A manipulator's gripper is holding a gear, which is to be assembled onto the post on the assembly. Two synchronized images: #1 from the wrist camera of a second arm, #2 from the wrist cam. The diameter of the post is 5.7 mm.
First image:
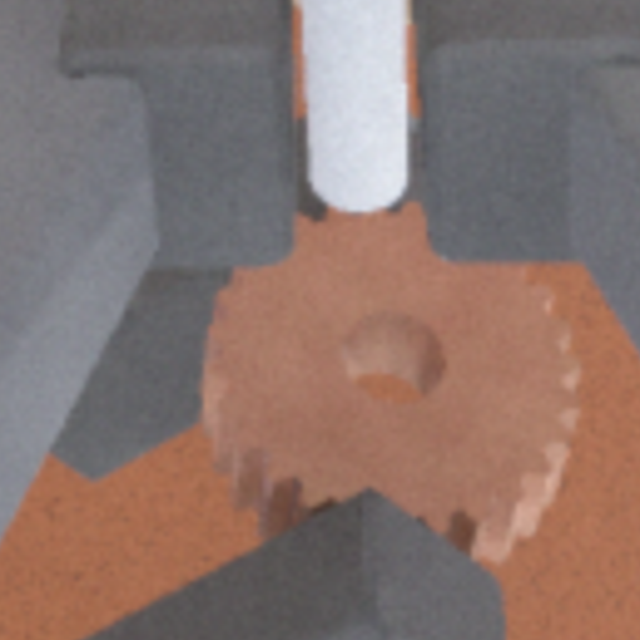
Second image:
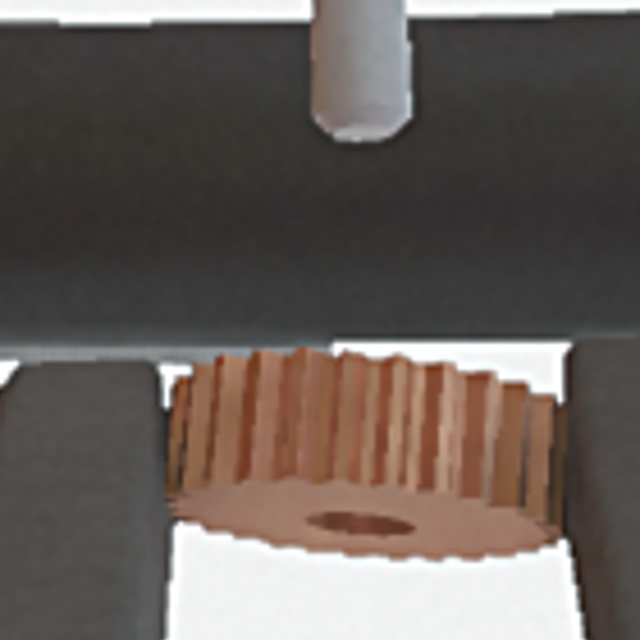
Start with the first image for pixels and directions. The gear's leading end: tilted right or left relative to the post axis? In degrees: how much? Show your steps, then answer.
Leading end at (394, 356)
10 mm back along its center line: (376, 439)
If it were straight, that would be at (397, 456)
The difference has a component of 19.8 px left
At about 15.45 px/mm, that's 19.8 / 15.45 = 1.3 mm
Its back end leans asin(1.3 / 10) = 7° that way, so its leading end points right
Answer: right, 7°
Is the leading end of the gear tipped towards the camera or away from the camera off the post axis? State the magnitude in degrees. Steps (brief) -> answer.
Leading end at (394, 356)
10 mm back along its center line: (376, 439)
If it were straight, that would be at (397, 456)
The difference has a component of 15.4 px away from the camera
At about 13.09 px/mm, that's 15.4 / 13.09 = 1.2 mm
Its back end leans asin(1.2 / 10) = 7° that way, so its leading end points towards the camera
Answer: towards, 7°
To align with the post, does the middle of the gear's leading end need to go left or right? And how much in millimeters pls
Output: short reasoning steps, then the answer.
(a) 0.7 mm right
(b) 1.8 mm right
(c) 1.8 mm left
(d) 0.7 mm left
Leading end at (394, 356), post at (359, 186)
Gap along the axis ≈ 15.8 mm
Pushed straight on, it lands at (389, 182)
Its miss has a component of 30.1 px right
Scale that way ≈ 17.03 px/mm
Offset = 30.1 / 17.03 = 1.8 mm
Answer: c
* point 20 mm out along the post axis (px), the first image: (367, 403)
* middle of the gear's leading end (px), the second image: (369, 403)
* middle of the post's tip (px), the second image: (363, 133)
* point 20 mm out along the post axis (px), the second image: (378, 472)
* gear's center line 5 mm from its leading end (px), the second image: (363, 487)
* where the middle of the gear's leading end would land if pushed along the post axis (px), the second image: (358, 140)
